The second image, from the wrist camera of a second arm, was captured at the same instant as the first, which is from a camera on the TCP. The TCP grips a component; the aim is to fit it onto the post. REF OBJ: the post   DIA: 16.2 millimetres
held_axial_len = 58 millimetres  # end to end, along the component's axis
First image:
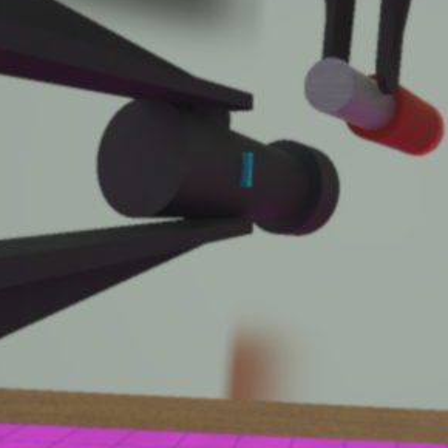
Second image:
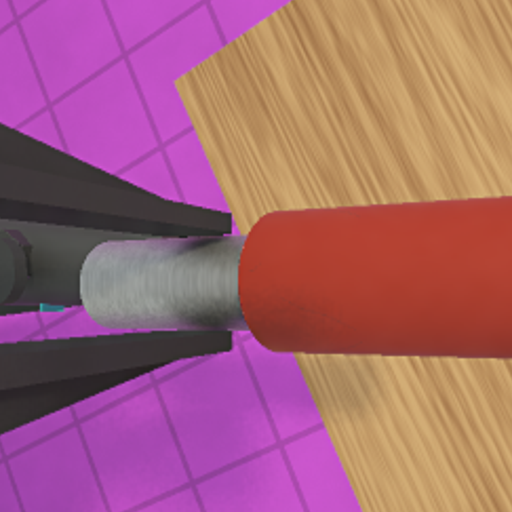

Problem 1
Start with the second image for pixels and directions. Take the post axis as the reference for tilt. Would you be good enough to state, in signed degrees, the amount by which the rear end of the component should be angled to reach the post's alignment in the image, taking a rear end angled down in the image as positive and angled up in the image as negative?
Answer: +4.5°
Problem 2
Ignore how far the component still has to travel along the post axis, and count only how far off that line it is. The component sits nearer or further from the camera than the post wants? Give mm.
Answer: Further, 31 mm.
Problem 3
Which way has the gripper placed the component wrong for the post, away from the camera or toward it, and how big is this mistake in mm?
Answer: Away from the camera, 31 mm.
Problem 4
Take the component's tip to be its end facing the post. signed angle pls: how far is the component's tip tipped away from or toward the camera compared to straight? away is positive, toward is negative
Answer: +3.9°
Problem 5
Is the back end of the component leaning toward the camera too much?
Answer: Yes
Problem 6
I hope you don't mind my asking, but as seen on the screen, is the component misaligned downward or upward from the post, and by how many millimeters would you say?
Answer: Upward, 3 mm
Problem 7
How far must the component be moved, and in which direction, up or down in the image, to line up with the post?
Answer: 3 mm down
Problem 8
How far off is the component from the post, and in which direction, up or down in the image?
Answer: 3 mm up
